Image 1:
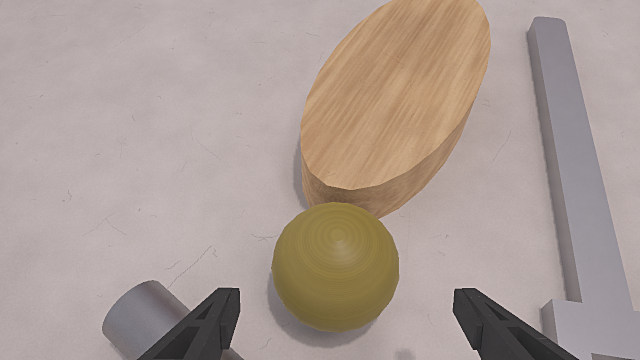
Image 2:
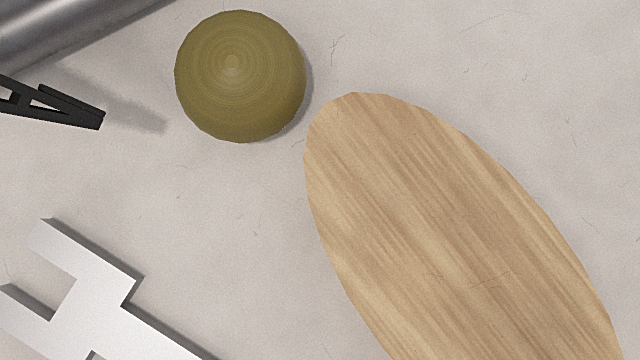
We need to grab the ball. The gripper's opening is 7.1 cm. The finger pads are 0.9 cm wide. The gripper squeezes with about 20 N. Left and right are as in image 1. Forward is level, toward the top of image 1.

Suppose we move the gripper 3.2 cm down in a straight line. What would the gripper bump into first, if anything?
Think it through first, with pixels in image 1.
Path of the gripper's tip: (346, 299) to (342, 329)
Height above the table: 7.1 cm to 3.9 cm
Nothing is in the way.
Answer: Nothing
